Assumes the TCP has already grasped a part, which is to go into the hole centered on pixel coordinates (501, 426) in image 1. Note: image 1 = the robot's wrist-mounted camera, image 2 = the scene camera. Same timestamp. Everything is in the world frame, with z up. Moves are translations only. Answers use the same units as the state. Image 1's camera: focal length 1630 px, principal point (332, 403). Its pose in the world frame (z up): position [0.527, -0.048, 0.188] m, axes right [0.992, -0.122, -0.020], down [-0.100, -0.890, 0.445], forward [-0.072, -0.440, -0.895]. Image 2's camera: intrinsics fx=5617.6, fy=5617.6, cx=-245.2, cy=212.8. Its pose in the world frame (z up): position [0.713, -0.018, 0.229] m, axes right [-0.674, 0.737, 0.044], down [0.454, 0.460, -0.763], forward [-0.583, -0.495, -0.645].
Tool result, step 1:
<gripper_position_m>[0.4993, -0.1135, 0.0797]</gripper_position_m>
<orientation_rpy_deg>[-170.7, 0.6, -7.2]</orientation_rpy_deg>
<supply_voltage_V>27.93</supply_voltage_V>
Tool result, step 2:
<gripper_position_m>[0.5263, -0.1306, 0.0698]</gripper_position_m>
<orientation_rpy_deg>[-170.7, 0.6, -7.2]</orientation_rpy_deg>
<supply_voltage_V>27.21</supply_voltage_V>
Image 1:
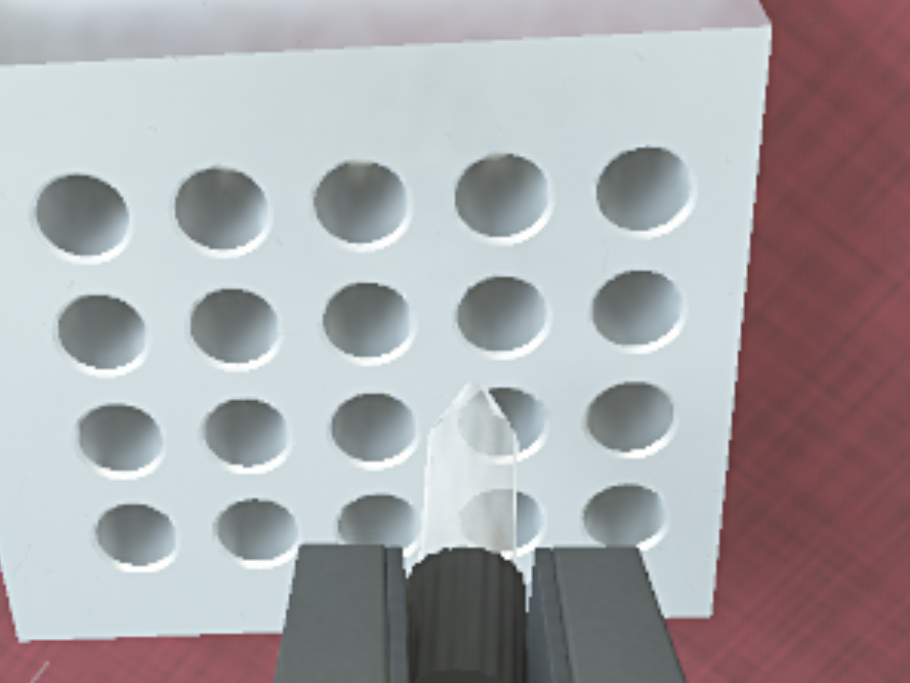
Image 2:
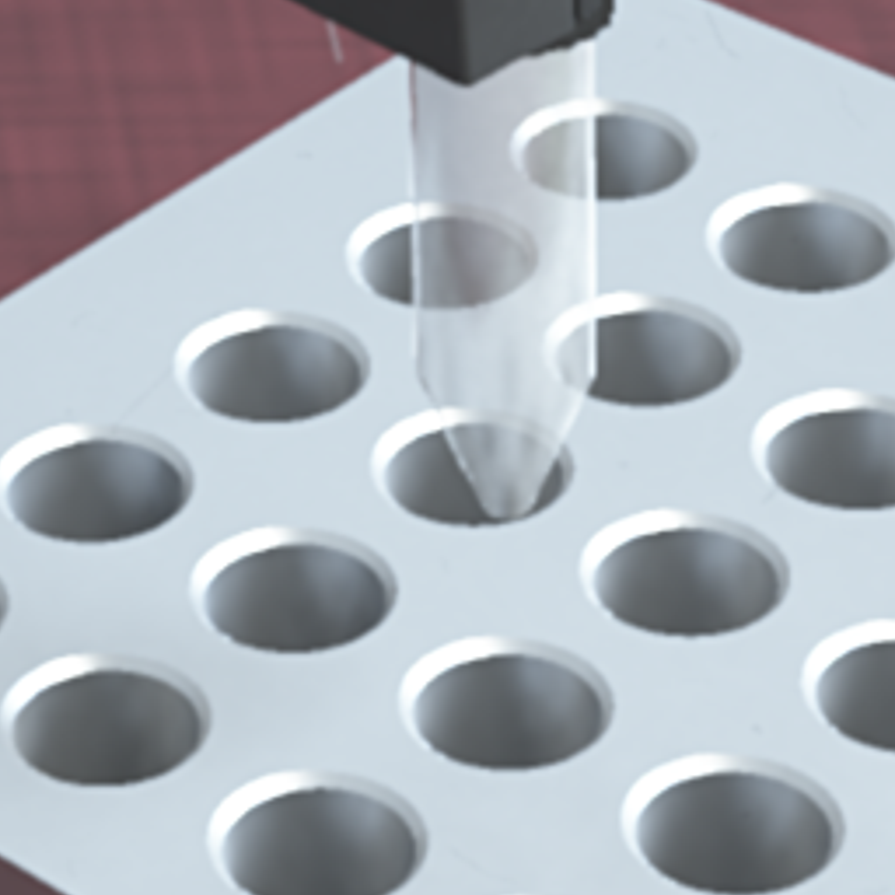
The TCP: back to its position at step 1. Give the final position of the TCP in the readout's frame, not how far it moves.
[0.4993, -0.1135, 0.0797]
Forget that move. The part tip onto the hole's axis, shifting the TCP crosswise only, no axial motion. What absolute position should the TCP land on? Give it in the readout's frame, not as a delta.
[0.5290, -0.1420, 0.0679]
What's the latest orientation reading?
[-170.7, 0.6, -7.2]
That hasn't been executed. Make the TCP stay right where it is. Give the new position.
[0.5263, -0.1306, 0.0698]
